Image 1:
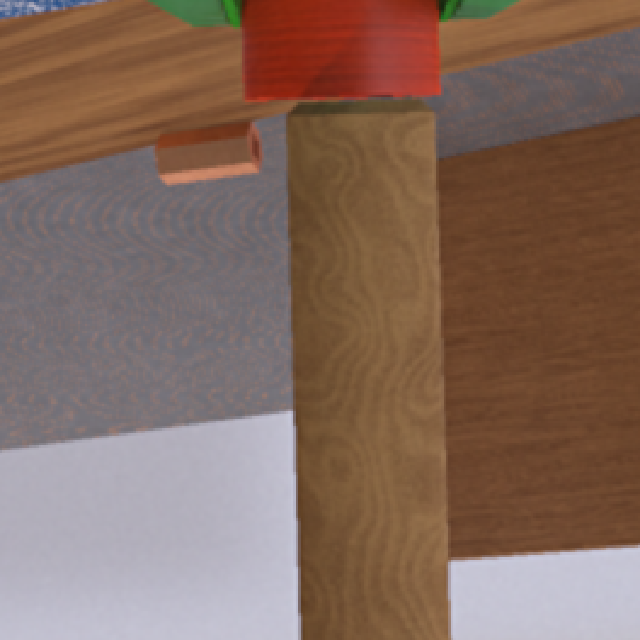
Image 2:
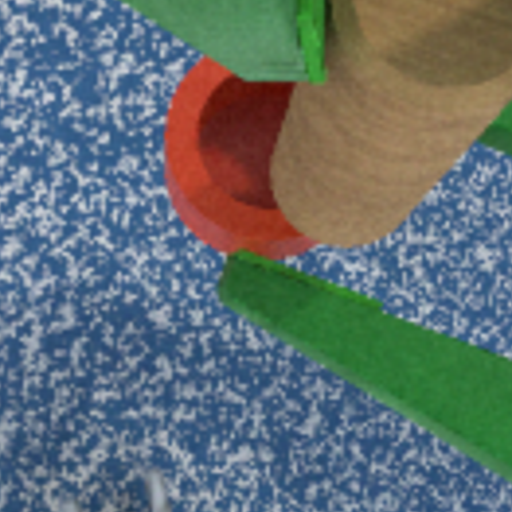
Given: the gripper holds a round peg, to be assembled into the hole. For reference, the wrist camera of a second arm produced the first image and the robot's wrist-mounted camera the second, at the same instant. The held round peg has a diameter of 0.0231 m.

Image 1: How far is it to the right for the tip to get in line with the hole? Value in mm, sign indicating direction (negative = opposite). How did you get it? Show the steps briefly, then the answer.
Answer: Tip at (359, 100), hole at (342, 97)
Gap along the axis ≈ 0.7 mm
Pushed straight in, it lands at (359, 96)
Its miss has a component of 17.5 px to the right
Scale that way ≈ 6.18 px/mm
Offset = 17.5 / 6.18 = 2.8 mm
So: -2.8
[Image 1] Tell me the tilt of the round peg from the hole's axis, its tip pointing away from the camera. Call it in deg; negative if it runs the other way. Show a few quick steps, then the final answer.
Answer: If it were straight, the round peg would be seen about 89° from end-on
It's seen about 90° from end-on
Its rear end leans 90 - 89 = 1° further from the camera, so its tip points nearer to the camera
So: -1
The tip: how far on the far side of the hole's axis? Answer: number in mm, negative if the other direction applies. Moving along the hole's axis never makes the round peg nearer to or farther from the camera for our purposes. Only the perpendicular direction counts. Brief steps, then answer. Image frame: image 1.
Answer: Image 1: tip at (359, 100), hole at (342, 97)
Image 2: tip at (344, 176), hole at (272, 135)
Let g be the gap along the axis, d the offset away from image 1's camera, and s the offset to the right in image 1
s ≈ 2.8 mm
In image 1 it looks 0.6 mm out along the axis: 1.0 g + 0.01 d = 0.6
In image 2 it looks 12.4 mm across the axis (right is positive): -1.0 d = 12.4
Solving: g = 0.7 mm, d = -12.4 mm
So: -12.4
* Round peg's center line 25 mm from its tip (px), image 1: (364, 263)
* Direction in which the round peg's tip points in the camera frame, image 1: [-0.03, -1.00, 0.05]
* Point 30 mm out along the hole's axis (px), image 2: (287, 91)
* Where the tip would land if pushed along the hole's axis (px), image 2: (343, 177)
